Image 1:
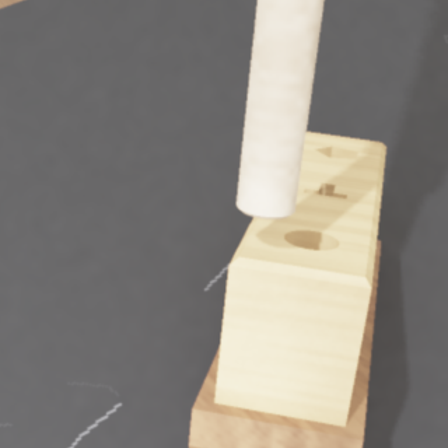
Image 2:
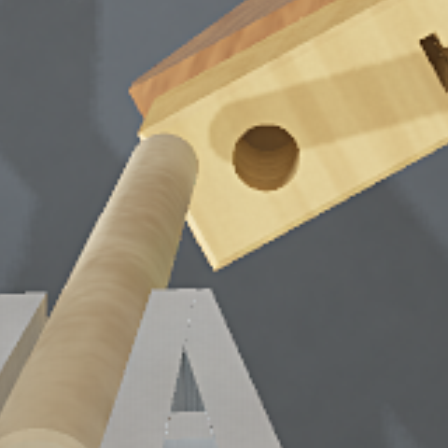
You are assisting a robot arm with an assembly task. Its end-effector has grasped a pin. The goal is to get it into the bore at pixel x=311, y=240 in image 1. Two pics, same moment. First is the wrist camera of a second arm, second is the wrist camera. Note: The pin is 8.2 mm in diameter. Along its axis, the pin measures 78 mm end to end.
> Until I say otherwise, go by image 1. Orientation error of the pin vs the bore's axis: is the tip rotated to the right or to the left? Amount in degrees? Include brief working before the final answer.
Tip at (265, 210)
20 mm back along its center line: (283, 61)
If it were straight, that would be at (284, 61)
The difference has a component of 0.5 px to the left
At about 7.8 px/mm, that's 0.5 / 7.8 = 0.1 mm
Its tail end leans asin(0.1 / 20) = 0° that way
So: 0°
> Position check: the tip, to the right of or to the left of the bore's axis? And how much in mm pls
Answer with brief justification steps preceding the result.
Tip at (265, 210), bore at (311, 240)
Gap along the axis ≈ 6.9 mm
Pushed straight in, it lands at (259, 256)
Its miss has a component of 49.0 px to the left
Scale that way ≈ 6.81 px/mm
Offset = 49.0 / 6.81 = 7.2 mm
So: 7.2 mm left
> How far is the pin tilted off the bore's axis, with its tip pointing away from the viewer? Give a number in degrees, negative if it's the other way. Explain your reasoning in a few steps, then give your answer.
If it were straight, the pin would be seen about 72° from end-on
It's seen about 72° from end-on
Its tail end leans 72 - 72 = 0°
So: 0
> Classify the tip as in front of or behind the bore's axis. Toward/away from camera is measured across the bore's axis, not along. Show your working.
Image 1: tip at (265, 210), bore at (311, 240)
Image 2: tip at (164, 166), bore at (266, 157)
Let g be the gap along the axis, d the offset away from image 1's camera, and s the offset to the right in image 1
s ≈ -7.2 mm
In image 1 it looks 3.2 mm out along the axis: 0.94 g + 0.34 d + 0.01 s = 3.2
In image 2 it looks -12.0 mm across the axis (right is positive): 0.82 d + 0.58 s = -12.0
Solving: g = 6.9 mm, d = -9.5 mm
So: in front
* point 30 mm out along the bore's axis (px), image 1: (342, 33)
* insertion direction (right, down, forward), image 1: [-0.10, 0.89, 0.45]
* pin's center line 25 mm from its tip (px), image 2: (140, 228)
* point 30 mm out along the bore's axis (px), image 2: (263, 229)
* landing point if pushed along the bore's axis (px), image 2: (169, 152)
